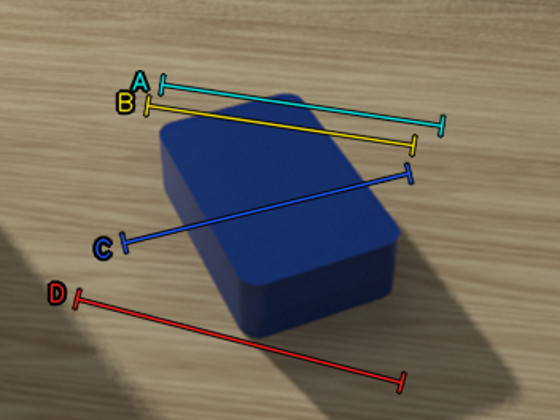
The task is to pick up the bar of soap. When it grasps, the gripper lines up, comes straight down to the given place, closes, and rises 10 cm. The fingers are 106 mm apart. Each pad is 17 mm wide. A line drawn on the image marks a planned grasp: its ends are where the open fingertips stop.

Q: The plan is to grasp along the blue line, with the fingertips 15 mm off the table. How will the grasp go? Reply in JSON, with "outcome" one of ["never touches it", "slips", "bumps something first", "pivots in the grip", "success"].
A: {"outcome": "success"}
